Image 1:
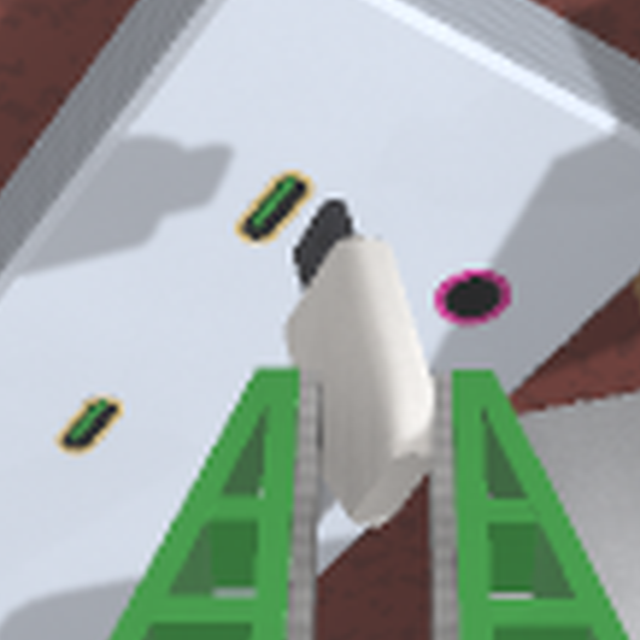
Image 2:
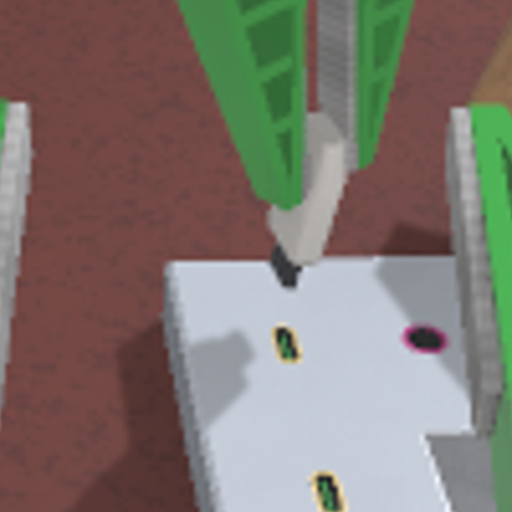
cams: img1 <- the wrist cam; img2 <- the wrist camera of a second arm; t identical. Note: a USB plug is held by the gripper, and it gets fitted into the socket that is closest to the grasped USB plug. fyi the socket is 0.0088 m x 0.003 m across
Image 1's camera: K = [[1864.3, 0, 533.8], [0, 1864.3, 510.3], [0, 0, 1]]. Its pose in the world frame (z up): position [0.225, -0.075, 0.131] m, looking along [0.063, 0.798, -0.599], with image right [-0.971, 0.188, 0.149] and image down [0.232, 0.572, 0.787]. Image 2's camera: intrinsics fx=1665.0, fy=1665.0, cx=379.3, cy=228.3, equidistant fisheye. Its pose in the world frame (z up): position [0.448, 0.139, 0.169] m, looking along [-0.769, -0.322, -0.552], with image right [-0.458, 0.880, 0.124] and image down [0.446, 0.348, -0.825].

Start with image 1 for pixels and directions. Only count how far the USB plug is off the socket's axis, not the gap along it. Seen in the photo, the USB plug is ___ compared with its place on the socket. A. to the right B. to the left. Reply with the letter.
A
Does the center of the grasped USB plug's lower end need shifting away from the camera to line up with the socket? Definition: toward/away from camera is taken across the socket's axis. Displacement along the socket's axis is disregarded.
Yes
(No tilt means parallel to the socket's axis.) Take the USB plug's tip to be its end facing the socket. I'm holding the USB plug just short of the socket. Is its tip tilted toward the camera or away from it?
Toward the camera.
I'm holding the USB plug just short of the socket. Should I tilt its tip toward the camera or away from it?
Away from the camera.
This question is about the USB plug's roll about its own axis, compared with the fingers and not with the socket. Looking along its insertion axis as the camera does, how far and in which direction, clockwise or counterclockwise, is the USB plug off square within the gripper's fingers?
It's 26° clockwise off square in the fingers.
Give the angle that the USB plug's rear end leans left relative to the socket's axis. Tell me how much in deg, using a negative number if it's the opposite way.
-7
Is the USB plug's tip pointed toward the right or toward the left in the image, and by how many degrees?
Toward the left, 7°
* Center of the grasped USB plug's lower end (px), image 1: (318, 227)
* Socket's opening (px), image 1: (274, 208)
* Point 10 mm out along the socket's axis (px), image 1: (281, 284)
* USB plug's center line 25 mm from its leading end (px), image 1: (381, 454)
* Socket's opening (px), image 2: (286, 344)
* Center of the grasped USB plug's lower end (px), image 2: (282, 276)
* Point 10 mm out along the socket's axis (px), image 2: (292, 296)
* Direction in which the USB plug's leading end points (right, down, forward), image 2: [-0.27, 0.82, 0.51]
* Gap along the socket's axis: 9.0 mm
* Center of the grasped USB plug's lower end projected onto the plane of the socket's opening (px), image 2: (277, 319)
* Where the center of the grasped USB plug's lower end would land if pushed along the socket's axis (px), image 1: (311, 159)
